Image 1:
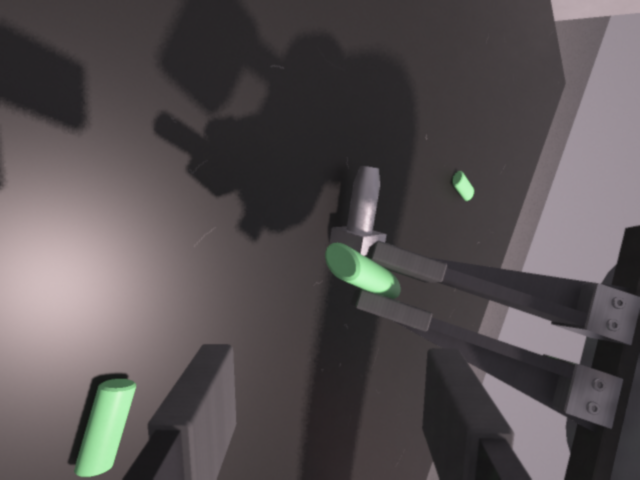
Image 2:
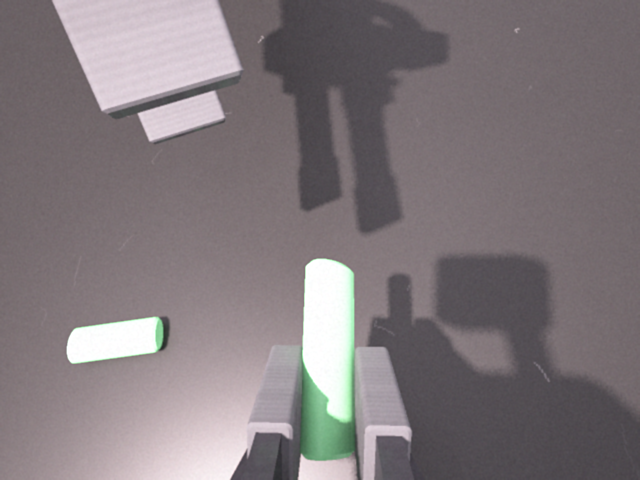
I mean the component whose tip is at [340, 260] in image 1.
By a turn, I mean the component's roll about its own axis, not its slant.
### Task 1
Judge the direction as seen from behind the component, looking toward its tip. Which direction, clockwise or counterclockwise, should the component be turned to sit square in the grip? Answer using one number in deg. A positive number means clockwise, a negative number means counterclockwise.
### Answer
+27
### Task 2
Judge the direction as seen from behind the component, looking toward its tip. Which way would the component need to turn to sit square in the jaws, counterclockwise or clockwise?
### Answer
clockwise
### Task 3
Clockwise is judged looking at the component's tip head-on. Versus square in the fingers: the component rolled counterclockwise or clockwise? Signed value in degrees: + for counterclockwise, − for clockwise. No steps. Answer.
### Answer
-27
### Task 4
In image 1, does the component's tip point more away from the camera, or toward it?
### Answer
toward
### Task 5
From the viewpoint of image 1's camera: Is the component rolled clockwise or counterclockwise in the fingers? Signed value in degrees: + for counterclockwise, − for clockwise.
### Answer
-27
